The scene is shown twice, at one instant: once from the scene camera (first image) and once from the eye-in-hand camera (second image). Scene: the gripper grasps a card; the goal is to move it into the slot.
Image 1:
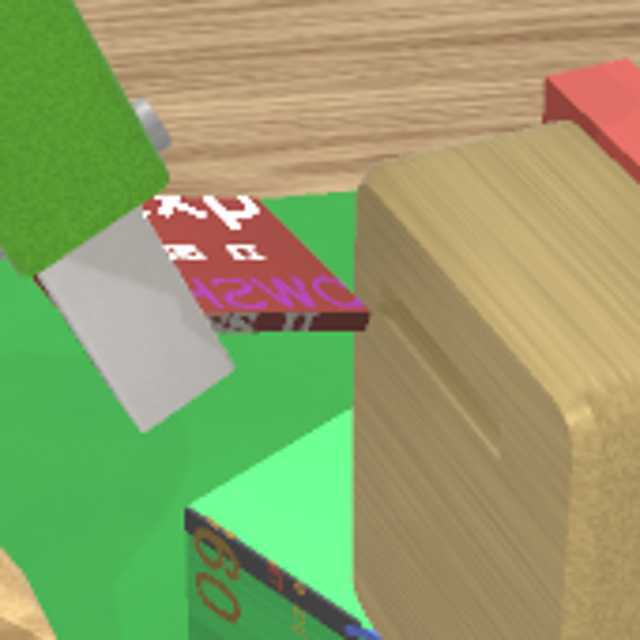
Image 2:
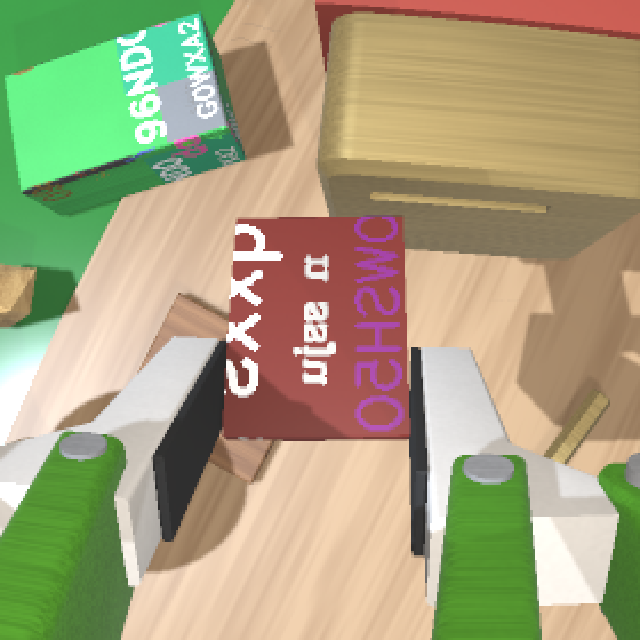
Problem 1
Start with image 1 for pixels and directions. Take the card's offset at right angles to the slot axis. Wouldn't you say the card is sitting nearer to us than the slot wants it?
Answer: No
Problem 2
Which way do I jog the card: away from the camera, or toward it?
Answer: toward
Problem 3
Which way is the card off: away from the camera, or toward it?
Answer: away
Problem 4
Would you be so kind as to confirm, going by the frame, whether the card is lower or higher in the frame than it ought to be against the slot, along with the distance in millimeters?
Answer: Higher, 13 mm
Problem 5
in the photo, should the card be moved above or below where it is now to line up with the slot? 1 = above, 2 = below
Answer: 2
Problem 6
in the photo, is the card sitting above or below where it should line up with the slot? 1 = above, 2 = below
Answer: 1
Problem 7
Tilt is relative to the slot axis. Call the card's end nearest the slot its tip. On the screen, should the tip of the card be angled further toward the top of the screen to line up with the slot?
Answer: Yes
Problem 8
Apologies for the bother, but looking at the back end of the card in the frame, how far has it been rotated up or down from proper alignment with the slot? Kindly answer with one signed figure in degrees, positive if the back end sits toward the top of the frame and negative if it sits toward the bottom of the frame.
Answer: +11°
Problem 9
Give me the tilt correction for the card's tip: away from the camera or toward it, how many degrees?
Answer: Toward the camera, 15°
